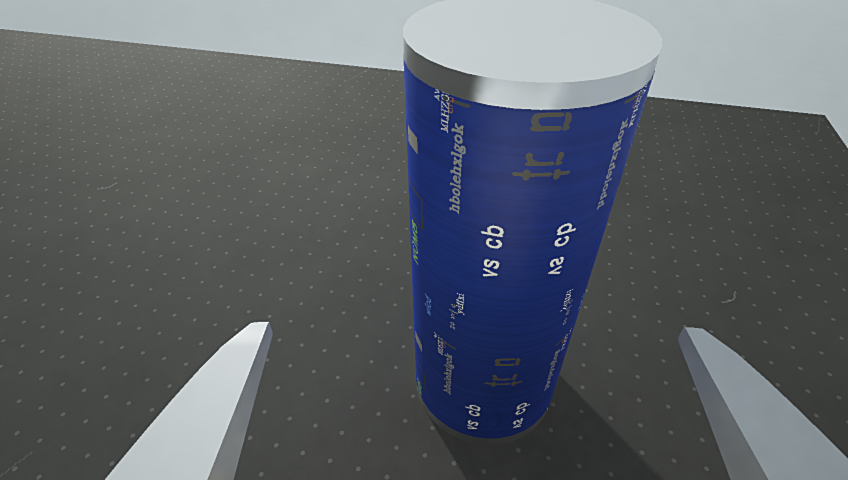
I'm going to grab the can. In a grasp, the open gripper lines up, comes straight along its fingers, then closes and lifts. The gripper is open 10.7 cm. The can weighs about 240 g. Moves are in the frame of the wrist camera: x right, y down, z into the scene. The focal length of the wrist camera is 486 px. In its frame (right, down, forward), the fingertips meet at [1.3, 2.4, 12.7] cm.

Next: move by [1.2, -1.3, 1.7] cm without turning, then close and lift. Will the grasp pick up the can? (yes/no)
yes

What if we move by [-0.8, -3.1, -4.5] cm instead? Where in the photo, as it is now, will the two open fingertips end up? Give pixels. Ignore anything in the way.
[140, 196] and [774, 200]

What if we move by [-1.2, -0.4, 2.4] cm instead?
[255, 300] and [599, 304]

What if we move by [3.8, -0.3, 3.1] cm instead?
[416, 301] and [747, 305]

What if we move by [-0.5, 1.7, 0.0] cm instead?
[251, 393] and [661, 400]
